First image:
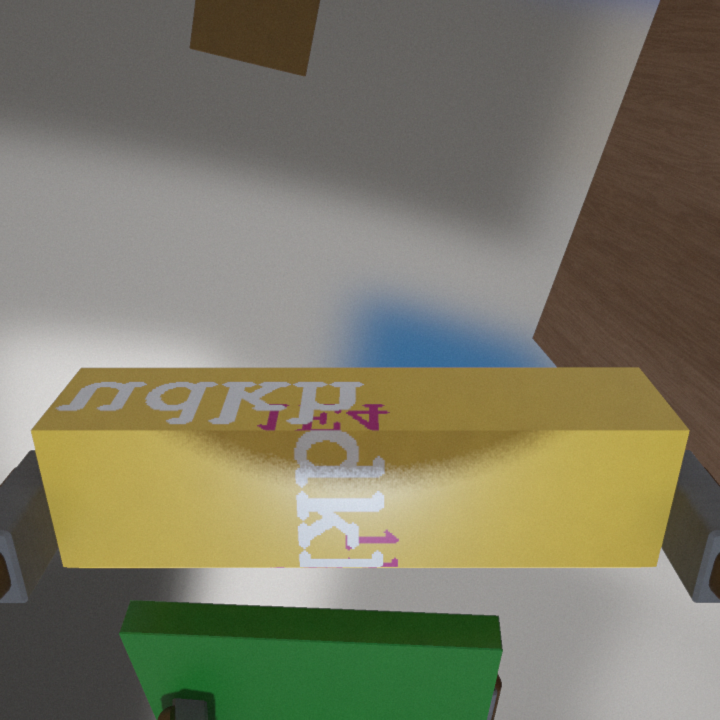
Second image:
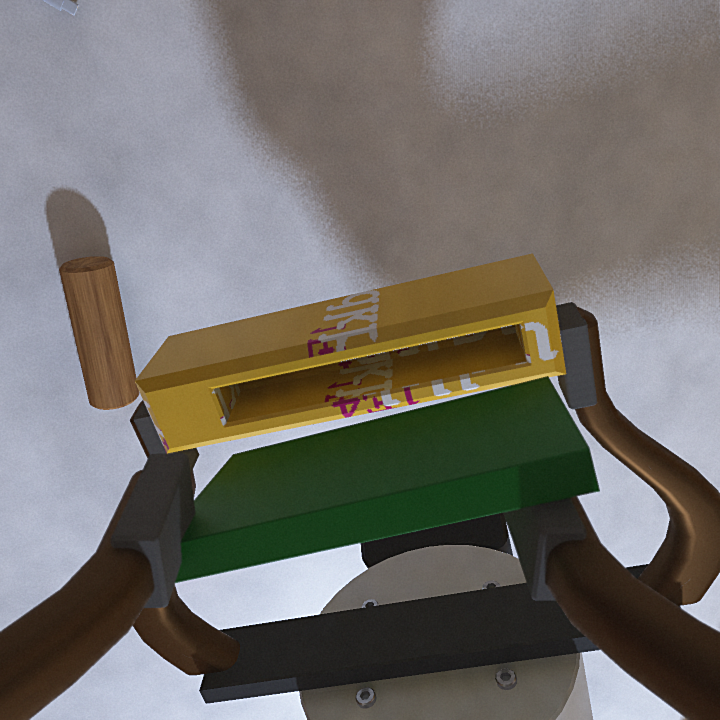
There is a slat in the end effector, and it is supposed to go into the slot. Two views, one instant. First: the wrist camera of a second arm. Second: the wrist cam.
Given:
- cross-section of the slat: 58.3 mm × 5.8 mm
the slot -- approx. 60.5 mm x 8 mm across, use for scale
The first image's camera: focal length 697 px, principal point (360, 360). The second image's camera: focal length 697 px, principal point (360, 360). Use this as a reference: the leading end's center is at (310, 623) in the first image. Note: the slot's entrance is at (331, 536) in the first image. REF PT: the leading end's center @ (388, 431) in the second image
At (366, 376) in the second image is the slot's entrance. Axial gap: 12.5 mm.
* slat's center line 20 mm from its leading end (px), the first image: (316, 686)
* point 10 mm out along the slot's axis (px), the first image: (332, 585)
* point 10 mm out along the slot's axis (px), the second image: (363, 402)
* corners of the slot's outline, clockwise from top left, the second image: (212, 390), (520, 324), (527, 363), (225, 424)
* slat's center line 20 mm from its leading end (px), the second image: (377, 473)
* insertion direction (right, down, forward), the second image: [0.06, -0.43, 0.90]
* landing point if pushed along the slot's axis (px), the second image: (389, 397)
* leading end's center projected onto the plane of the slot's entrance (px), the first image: (307, 561)
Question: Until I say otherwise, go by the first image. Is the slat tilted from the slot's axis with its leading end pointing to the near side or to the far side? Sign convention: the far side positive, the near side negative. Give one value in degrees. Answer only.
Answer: -13
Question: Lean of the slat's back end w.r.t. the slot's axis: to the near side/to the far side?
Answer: far side
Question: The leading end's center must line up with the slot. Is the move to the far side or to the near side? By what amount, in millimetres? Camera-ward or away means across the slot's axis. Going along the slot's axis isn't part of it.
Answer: 5 mm to the far side
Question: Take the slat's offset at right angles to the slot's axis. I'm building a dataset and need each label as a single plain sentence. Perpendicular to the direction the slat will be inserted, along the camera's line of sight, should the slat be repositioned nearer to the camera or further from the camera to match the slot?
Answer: It should be repositioned further from the camera.
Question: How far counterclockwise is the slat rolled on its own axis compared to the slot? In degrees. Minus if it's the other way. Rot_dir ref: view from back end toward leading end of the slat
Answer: +3
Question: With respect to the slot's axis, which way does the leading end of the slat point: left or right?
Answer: left
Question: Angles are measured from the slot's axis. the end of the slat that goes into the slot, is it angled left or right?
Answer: left
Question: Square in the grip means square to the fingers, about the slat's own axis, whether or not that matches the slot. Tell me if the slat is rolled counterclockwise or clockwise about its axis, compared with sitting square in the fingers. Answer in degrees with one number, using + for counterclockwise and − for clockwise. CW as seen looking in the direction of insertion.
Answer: +16
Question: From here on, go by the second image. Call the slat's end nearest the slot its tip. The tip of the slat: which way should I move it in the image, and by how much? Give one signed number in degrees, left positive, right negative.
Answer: 4°
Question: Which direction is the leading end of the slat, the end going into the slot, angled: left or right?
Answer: right
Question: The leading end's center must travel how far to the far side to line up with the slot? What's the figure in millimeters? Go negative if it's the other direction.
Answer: -4
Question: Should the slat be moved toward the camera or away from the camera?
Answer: toward the camera
